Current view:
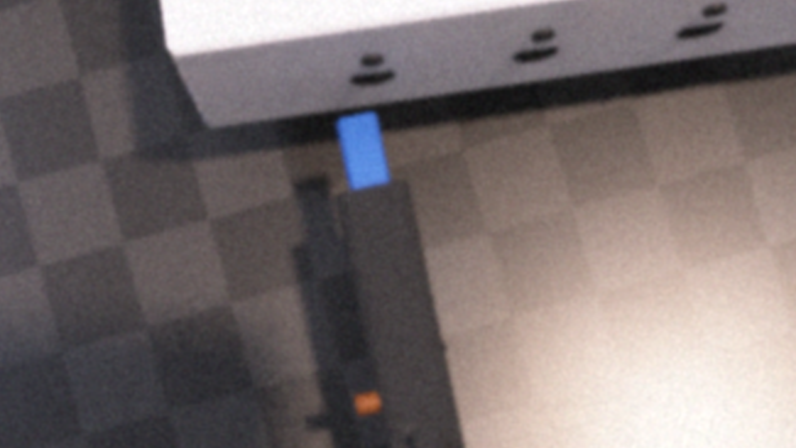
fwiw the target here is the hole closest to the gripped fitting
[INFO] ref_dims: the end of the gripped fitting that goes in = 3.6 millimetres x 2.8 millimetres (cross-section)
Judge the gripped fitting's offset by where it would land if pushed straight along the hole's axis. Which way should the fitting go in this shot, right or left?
It should go right.
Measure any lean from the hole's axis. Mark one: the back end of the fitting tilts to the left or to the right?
right
